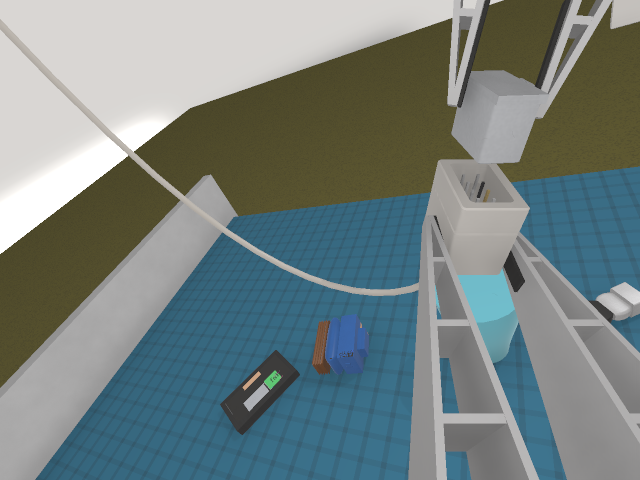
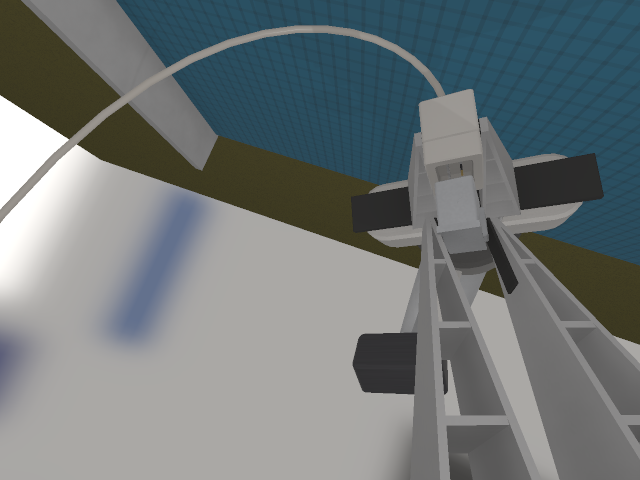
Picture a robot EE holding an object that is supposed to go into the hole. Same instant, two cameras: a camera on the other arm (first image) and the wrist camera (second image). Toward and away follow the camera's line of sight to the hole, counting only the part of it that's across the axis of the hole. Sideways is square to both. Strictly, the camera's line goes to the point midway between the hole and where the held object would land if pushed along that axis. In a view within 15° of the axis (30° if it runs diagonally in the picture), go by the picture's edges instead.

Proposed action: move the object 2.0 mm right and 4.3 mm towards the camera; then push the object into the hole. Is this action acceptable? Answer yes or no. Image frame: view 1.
No. Turn the object 5° clockwise, as seen from its tail end. Then make that move, and push it straight in.
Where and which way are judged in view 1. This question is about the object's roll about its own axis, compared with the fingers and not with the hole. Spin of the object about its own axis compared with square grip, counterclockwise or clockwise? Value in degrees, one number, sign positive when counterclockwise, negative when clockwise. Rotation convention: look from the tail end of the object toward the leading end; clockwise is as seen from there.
+28
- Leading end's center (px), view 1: [482, 147]
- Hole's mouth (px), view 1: [479, 181]
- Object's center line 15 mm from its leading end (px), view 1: [499, 88]
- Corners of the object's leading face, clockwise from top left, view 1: [449, 133], [486, 132], [520, 163], [478, 164]
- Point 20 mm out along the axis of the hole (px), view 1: [504, 107]
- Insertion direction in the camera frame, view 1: [0.00, 0.76, 0.65]
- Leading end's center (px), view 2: [457, 192]
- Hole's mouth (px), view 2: [455, 177]
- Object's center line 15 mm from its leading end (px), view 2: [462, 236]
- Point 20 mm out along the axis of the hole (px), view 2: [462, 233]
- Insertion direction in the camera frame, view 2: [0.00, -0.95, 0.31]
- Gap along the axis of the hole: 7.7 mm
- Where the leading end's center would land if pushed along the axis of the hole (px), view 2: [455, 171]
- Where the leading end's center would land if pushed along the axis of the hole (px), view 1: [474, 172]
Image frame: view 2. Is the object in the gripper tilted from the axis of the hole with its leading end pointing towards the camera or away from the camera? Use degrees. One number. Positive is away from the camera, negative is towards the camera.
+2
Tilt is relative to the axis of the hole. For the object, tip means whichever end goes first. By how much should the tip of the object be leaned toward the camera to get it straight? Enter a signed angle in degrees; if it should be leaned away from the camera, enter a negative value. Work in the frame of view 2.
2°
